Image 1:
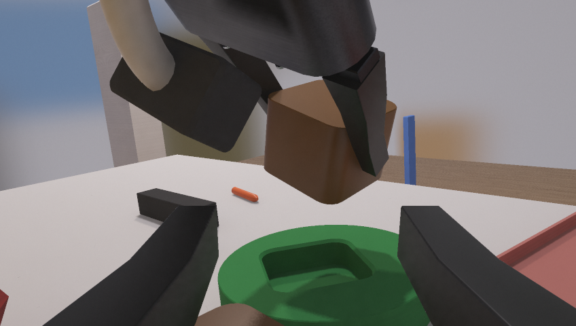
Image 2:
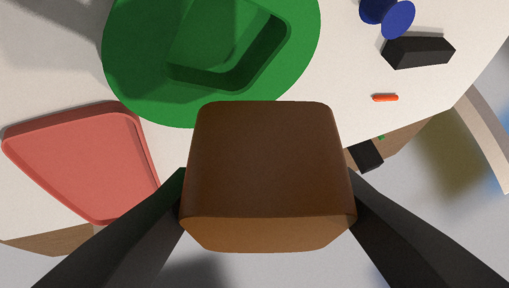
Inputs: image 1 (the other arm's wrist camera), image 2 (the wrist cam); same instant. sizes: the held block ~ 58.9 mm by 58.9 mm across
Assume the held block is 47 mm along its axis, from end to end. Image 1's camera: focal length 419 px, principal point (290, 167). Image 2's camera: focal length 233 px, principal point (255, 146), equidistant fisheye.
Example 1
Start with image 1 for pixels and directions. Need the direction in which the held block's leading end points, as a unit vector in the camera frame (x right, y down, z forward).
[-0.09, 0.86, 0.50]

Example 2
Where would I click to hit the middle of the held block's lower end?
(322, 170)

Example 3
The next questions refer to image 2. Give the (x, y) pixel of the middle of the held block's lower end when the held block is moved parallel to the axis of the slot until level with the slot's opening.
(233, 73)

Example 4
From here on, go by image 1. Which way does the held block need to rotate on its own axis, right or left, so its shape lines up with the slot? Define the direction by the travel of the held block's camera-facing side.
left

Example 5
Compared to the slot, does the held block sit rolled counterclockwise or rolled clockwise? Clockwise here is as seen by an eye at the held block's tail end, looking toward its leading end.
counterclockwise

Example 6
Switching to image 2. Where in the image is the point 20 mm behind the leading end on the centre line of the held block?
(265, 181)

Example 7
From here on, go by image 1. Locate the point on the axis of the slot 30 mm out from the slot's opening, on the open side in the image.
(310, 215)

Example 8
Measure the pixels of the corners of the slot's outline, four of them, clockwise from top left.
(259, 251), (343, 237), (378, 274), (275, 293)

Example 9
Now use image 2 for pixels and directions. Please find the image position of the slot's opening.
(226, 50)

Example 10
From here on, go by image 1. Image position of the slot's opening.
(313, 261)

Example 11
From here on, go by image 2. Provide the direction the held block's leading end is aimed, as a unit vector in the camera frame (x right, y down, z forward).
[0.00, -0.81, 0.59]

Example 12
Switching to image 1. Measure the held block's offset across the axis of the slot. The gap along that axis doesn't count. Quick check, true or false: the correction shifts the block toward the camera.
True

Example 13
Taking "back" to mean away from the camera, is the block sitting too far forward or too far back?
too far back

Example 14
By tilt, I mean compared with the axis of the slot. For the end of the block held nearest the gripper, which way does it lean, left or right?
right

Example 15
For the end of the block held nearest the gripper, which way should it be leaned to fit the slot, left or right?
left

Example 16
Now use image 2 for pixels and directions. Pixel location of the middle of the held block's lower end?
(264, 144)

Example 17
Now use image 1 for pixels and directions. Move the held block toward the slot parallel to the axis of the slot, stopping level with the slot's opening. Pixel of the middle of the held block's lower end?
(328, 250)

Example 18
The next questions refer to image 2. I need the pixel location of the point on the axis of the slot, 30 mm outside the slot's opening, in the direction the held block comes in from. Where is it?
(242, 85)

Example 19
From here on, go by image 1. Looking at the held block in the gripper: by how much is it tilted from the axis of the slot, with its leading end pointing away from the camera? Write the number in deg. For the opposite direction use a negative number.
18

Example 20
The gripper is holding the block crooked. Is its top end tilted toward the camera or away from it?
toward

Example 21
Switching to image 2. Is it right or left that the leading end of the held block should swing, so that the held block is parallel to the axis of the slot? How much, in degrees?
17° left

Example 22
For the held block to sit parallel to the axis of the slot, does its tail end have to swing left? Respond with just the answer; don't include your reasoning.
no
